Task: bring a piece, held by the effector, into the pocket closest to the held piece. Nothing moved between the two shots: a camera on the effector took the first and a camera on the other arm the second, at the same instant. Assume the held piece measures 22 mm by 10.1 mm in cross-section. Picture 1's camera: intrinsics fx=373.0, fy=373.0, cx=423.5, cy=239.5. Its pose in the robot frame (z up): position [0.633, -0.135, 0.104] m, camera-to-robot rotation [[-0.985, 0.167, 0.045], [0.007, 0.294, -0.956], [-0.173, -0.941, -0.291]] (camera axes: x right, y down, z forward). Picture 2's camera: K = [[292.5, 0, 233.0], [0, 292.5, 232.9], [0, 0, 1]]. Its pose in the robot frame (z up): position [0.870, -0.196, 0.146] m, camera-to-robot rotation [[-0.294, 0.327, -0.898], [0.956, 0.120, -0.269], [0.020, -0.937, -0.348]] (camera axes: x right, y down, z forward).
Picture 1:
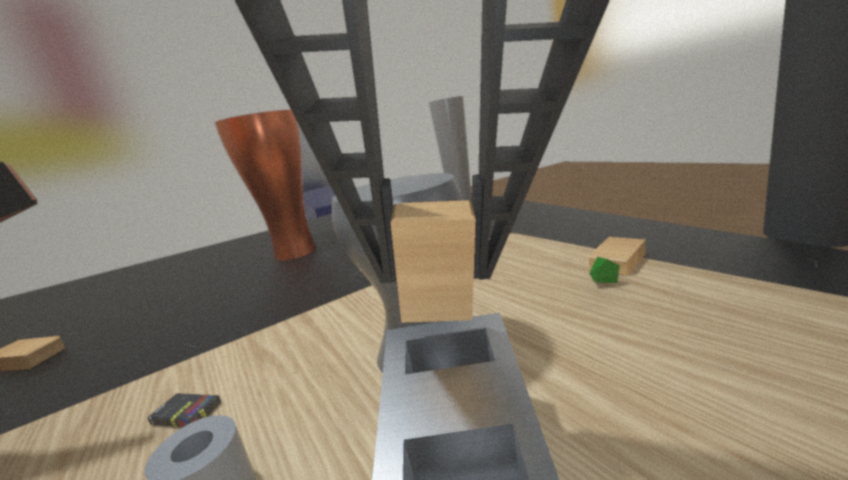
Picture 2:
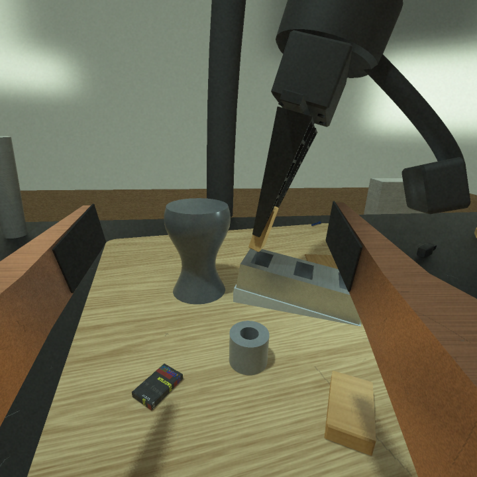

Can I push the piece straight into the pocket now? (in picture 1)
No. Swing the piece's rear end 7 degrees left and 8 degrees farther from the camera, pivoting on its leading end. Roll it 3 degrees counterclockwise, as seen from its rear end. Move the piece 7 mm closer to the camera. Then slide it straight in.
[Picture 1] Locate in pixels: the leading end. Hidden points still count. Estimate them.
(436, 311)
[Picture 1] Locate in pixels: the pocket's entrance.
(447, 350)
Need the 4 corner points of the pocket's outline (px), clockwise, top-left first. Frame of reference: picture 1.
(405, 340), (485, 327), (495, 360), (404, 374)
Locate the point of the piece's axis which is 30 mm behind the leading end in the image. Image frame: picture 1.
(433, 232)
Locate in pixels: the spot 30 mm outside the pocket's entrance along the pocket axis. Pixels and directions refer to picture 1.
(432, 268)
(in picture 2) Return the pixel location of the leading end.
(256, 247)
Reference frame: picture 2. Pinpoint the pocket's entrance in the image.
(262, 258)
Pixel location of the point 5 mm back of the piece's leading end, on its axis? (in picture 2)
(258, 241)
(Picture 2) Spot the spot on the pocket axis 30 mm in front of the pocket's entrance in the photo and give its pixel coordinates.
(269, 227)
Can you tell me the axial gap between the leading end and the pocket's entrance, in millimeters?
10 mm
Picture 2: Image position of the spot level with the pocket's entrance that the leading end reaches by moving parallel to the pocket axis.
(254, 257)
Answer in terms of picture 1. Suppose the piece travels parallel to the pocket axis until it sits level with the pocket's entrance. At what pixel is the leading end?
(441, 336)
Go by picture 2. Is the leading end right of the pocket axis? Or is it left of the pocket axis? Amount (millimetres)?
Left, 7 mm
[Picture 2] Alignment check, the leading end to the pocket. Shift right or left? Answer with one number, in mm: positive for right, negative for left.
7
